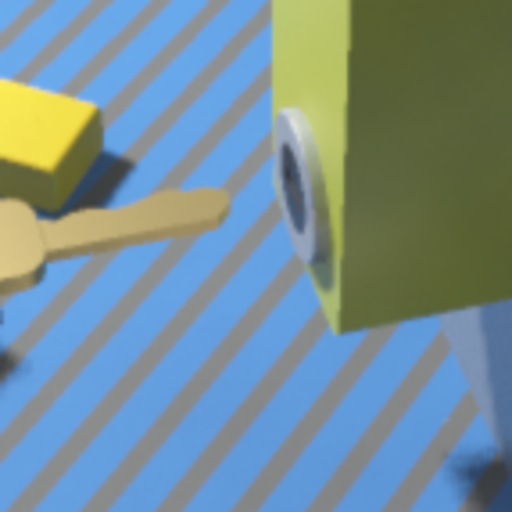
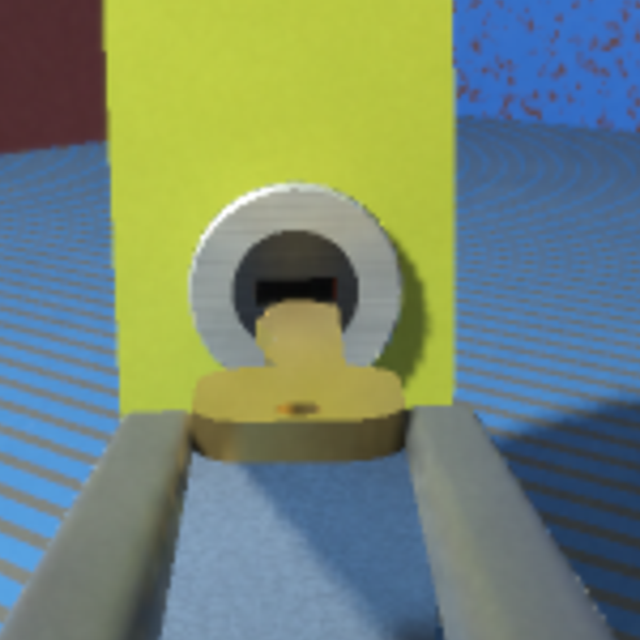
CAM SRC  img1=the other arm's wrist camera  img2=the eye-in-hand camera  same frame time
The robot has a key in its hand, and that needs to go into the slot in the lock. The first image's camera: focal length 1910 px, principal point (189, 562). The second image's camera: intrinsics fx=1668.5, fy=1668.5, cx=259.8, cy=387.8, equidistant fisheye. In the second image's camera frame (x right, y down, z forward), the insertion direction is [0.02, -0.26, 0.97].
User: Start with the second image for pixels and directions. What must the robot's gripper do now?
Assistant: It's lined up and straight, so push it straight in.
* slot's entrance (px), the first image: (293, 188)
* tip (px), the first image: (228, 201)
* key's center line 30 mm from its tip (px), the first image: (49, 237)
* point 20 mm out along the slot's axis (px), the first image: (175, 211)
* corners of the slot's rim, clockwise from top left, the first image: (285, 161), (301, 199), (301, 215), (285, 177)
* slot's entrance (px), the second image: (295, 292)
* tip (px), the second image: (296, 312)
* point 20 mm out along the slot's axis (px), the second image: (295, 330)
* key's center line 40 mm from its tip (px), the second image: (298, 410)
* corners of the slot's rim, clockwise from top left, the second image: (254, 279), (336, 277), (336, 305), (255, 306)
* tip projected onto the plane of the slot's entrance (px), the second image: (296, 292)
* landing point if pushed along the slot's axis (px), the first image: (293, 189)
